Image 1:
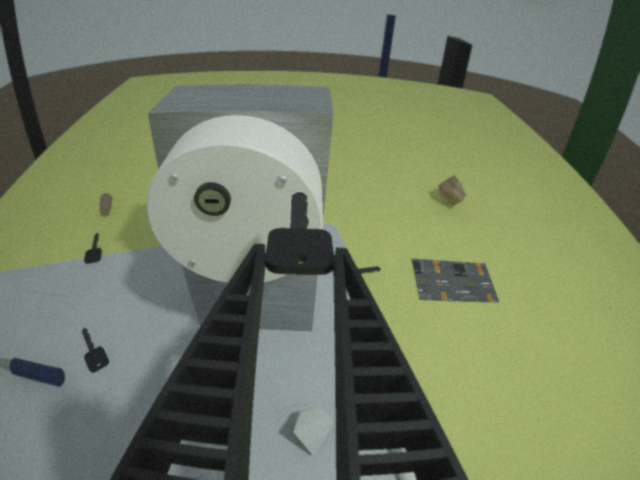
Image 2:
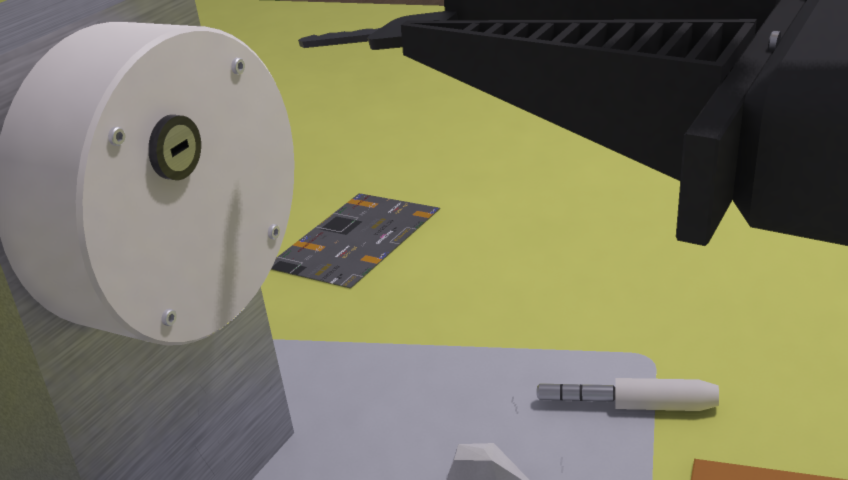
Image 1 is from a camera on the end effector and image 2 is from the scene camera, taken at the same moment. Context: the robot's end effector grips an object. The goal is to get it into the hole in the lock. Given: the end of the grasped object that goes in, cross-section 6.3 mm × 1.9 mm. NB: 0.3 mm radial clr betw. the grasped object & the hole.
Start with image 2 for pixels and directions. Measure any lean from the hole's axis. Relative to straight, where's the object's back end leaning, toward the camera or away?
It's leaning toward the camera.
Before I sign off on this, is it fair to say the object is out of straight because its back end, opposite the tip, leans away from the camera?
No
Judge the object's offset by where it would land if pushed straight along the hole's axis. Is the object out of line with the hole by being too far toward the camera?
No
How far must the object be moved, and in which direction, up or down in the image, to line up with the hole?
31.5 mm down
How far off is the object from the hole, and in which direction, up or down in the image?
31.5 mm up
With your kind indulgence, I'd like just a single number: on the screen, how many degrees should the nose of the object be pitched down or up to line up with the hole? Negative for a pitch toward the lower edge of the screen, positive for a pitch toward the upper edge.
+8°
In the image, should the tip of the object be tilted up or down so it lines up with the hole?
up
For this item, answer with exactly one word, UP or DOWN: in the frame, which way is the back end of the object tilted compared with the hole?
UP
